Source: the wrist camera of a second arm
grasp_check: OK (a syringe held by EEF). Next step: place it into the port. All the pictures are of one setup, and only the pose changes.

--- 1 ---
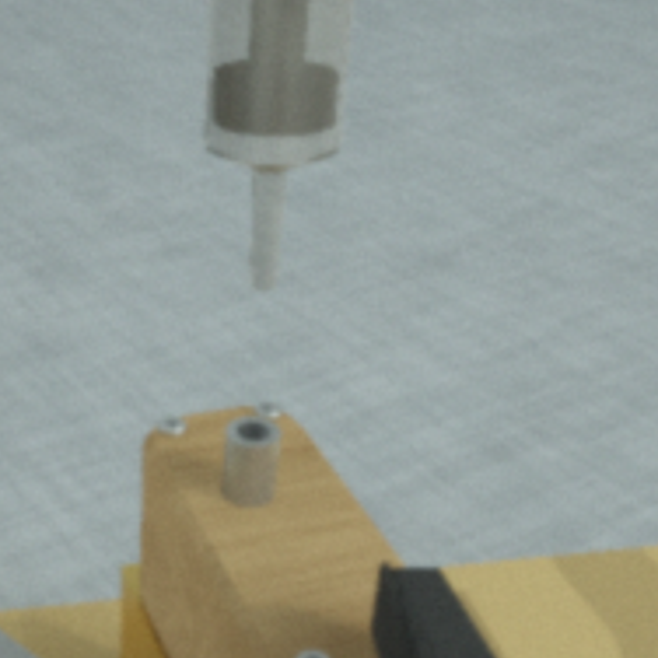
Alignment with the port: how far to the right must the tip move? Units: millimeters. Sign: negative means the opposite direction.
0.4

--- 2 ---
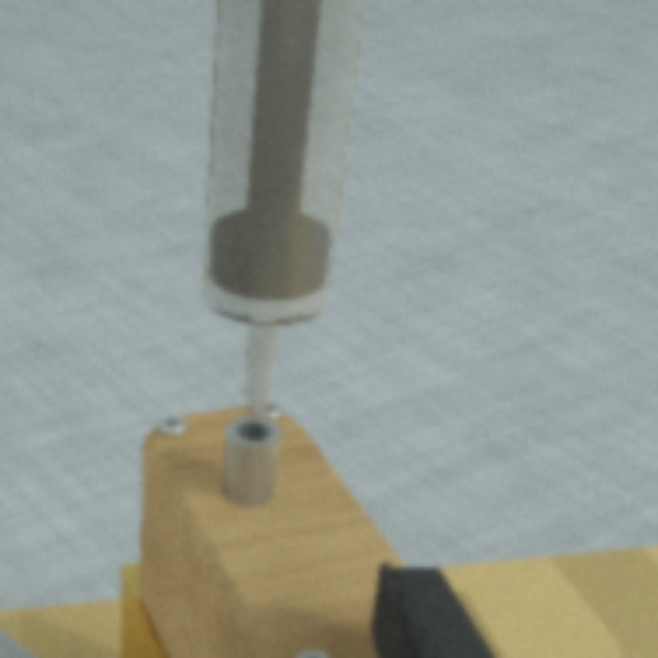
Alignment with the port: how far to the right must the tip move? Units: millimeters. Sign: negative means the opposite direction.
0.0

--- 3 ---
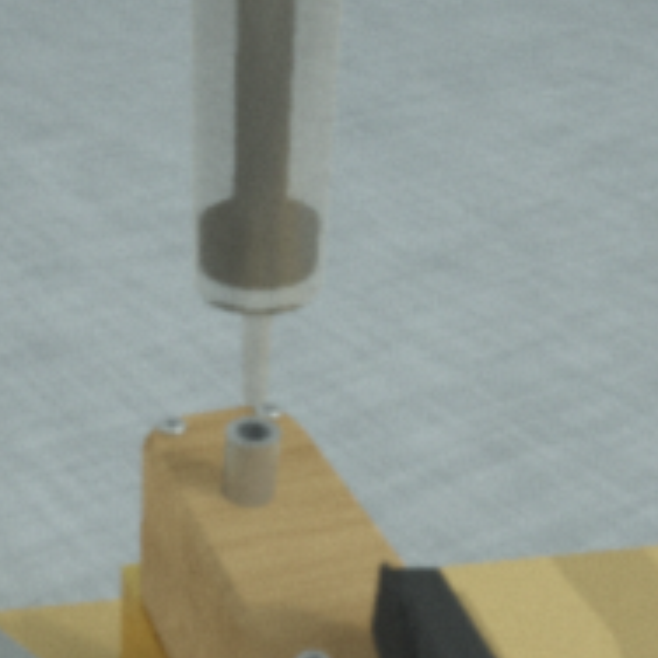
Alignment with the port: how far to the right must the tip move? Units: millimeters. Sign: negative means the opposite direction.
0.3

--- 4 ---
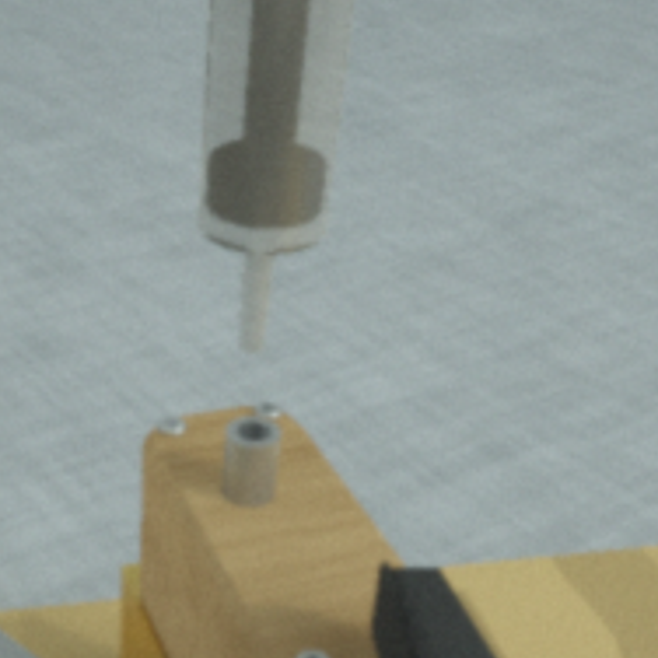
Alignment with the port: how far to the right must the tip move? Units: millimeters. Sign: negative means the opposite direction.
1.4

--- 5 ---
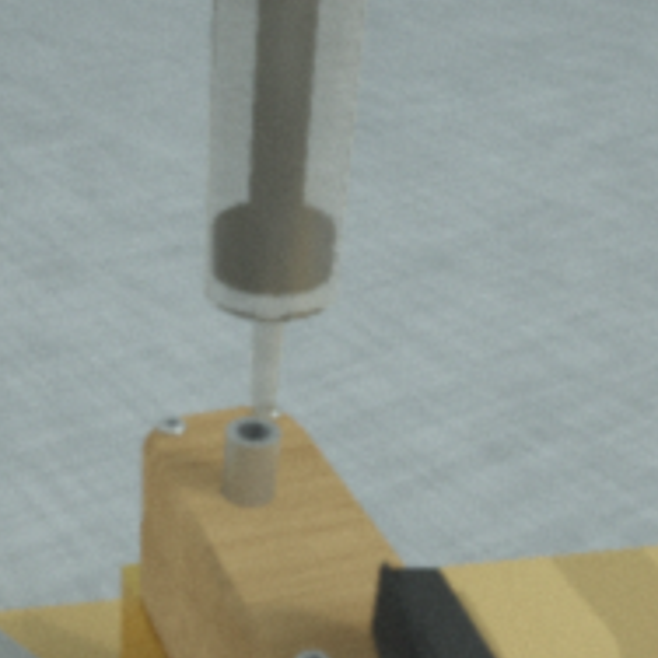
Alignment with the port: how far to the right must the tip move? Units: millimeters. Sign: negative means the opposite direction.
-1.0
